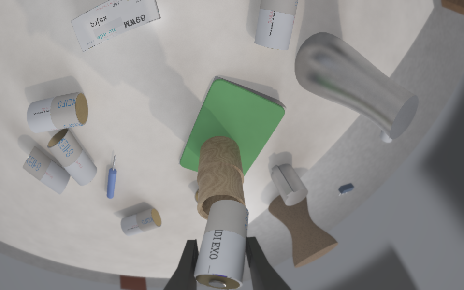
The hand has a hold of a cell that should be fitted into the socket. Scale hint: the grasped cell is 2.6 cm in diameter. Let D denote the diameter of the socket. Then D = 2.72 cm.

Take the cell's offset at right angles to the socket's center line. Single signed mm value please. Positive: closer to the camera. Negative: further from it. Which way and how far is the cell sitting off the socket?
3.7

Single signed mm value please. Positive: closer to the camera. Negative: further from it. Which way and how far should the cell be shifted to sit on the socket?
-3.7

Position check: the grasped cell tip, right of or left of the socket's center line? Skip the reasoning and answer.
Right

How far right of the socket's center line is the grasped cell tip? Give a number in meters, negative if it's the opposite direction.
+0.0054

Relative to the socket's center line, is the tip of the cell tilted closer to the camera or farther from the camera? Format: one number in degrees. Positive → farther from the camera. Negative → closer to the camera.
+1.6

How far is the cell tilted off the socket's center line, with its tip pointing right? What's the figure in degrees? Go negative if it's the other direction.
+10.3
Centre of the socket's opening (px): x=221, y=209
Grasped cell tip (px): x=229, y=212
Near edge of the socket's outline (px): x=220, y=196
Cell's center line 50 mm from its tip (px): x=217, y=282
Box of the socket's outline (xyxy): [202, 196, 240, 220]
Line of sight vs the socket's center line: 52.4°
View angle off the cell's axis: 52.2°
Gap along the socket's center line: 0.0054 m
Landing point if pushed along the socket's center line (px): x=229, y=205
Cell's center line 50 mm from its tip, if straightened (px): x=234, y=284
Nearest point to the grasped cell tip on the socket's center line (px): x=221, y=215
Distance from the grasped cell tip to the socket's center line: 0.0066 m
